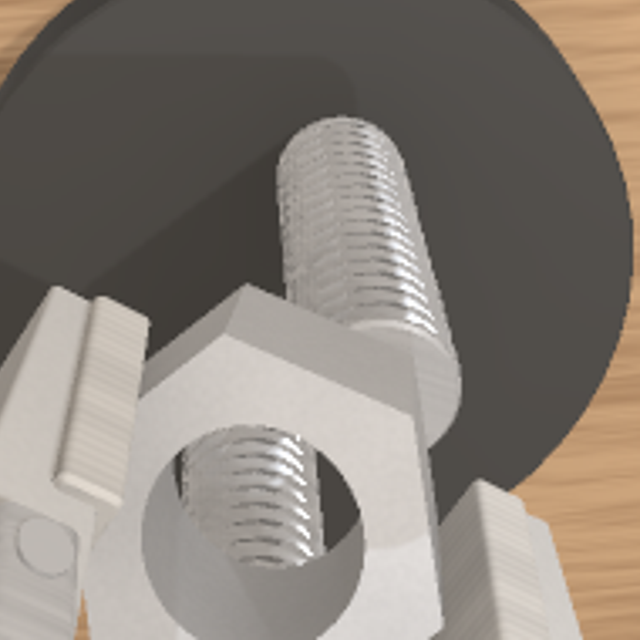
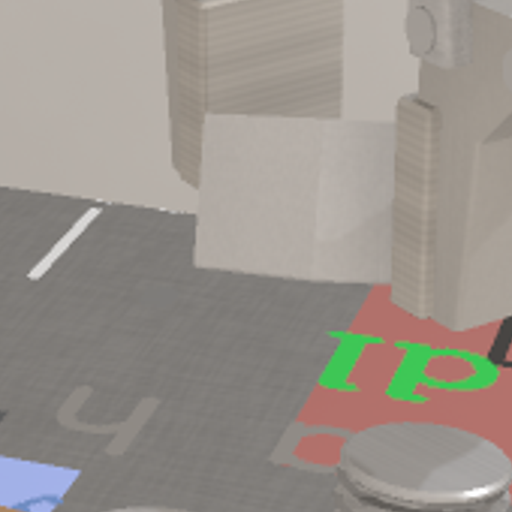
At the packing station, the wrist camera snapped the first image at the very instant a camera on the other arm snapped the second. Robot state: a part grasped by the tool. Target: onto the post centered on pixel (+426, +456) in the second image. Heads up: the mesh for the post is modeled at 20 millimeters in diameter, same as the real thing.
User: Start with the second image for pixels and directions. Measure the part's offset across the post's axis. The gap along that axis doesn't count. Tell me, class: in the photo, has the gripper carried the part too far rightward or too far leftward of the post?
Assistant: It has carried it too far leftward.
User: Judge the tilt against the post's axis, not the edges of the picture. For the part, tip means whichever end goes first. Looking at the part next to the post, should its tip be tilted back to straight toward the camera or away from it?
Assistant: Its tip should be tilted back away from the camera.
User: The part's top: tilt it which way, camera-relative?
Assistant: Toward the camera.
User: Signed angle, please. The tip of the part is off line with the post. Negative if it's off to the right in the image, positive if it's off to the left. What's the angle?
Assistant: -2°
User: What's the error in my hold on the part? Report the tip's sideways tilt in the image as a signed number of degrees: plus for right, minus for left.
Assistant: 2°
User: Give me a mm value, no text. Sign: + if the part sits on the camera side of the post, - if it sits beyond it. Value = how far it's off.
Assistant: -9.1
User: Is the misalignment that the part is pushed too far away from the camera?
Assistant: Yes
